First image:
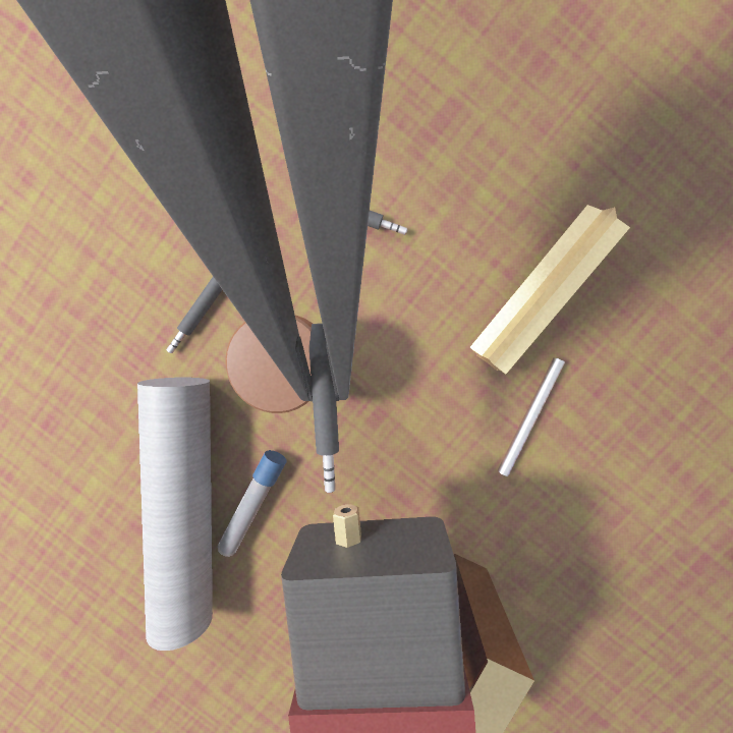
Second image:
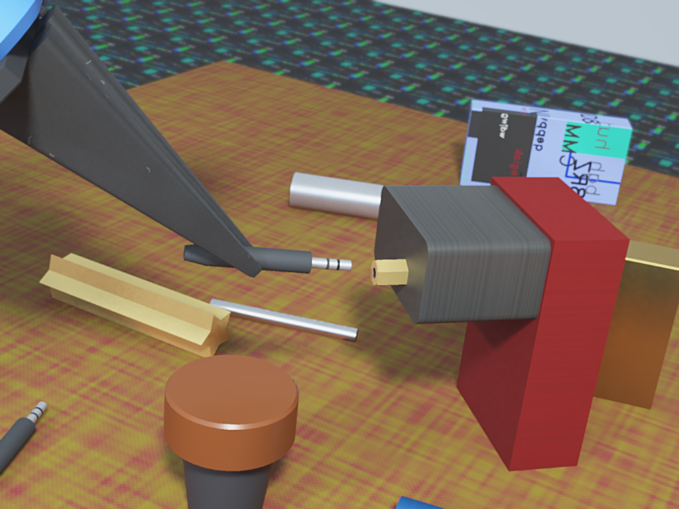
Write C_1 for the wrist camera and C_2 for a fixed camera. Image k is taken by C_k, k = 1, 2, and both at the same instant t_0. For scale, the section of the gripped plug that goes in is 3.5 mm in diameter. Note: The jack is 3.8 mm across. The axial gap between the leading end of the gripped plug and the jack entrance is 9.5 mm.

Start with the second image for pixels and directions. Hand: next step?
Swing the gripped plug's back end 5.7° down in the image, pivoting on its tip. Move the gripped plug 2.6 mm down in the image and 5.4 mm away from the camera. Then push it straight in.
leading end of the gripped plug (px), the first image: x=330, y=490
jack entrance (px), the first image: x=345, y=510
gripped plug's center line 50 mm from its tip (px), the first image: x=320, y=338
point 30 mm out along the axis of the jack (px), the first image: x=337, y=425
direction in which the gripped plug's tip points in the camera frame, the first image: [0.04, 0.98, 0.18]
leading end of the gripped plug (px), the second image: x=351, y=265
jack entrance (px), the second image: x=374, y=273
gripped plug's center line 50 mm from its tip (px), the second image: x=198, y=253
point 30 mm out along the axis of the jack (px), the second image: x=286, y=275
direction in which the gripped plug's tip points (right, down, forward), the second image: [0.96, 0.08, 0.25]
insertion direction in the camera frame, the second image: [0.96, -0.02, 0.27]
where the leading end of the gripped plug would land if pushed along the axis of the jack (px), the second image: x=379, y=265
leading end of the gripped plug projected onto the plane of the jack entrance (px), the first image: x=333, y=518
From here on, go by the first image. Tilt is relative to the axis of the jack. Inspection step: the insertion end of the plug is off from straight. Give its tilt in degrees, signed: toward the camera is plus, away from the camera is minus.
-5.3°
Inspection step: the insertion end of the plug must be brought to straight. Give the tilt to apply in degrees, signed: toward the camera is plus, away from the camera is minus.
5.3°
